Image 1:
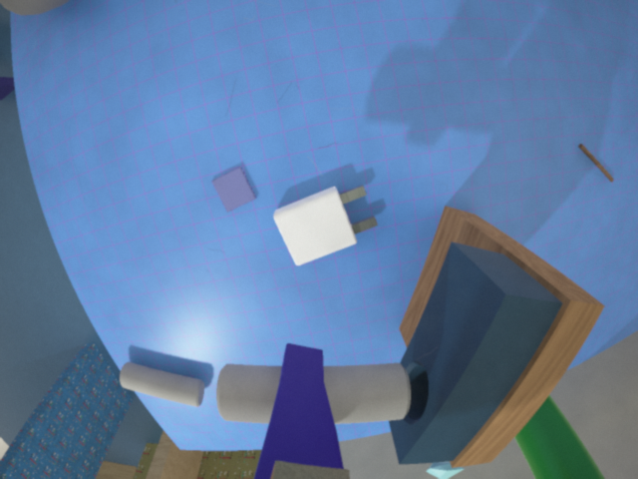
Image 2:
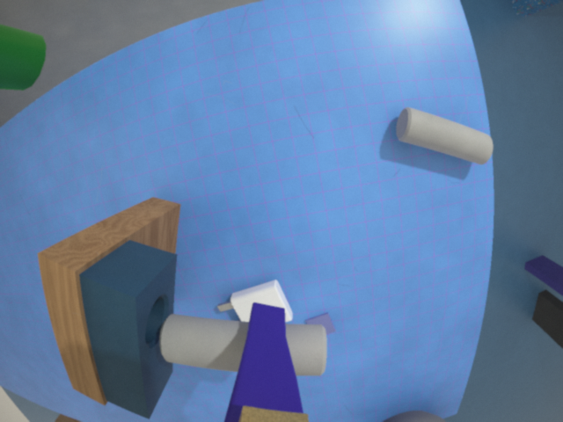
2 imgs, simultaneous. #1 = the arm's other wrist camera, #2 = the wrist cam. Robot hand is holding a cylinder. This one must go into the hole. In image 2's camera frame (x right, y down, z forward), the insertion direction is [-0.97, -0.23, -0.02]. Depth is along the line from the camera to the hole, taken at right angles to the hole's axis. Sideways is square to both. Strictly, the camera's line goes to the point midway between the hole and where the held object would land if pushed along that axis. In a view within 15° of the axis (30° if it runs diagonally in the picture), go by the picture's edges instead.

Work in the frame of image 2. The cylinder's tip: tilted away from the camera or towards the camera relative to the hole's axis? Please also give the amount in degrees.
away, 9°
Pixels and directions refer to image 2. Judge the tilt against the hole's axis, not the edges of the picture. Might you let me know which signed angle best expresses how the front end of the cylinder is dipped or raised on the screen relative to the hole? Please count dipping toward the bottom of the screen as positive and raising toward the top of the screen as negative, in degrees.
+9°
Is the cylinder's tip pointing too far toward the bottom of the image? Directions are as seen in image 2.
Yes
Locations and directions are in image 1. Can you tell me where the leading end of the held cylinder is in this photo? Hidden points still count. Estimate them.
[403, 390]
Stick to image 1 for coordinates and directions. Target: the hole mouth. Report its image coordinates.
[412, 392]
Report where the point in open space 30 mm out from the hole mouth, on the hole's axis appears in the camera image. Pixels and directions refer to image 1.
[353, 388]
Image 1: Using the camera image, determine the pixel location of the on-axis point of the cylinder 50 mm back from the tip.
[290, 395]
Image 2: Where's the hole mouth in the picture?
[157, 321]
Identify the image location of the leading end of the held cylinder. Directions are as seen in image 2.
[168, 337]
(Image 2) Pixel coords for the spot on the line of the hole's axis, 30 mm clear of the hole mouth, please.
[210, 337]
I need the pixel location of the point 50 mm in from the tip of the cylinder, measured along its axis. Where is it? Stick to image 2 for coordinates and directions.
[262, 348]
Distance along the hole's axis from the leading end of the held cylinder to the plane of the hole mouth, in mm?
8 mm
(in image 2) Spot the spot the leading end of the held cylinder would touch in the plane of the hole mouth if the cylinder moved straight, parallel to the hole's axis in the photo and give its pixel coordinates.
[154, 332]
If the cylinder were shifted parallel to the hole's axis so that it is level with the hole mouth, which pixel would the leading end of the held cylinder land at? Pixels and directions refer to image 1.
[419, 391]
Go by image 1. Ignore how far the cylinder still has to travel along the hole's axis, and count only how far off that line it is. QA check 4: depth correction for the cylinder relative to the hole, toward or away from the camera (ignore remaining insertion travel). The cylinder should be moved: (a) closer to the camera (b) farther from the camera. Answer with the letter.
b
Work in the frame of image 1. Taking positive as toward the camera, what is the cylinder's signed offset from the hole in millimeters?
+6 mm
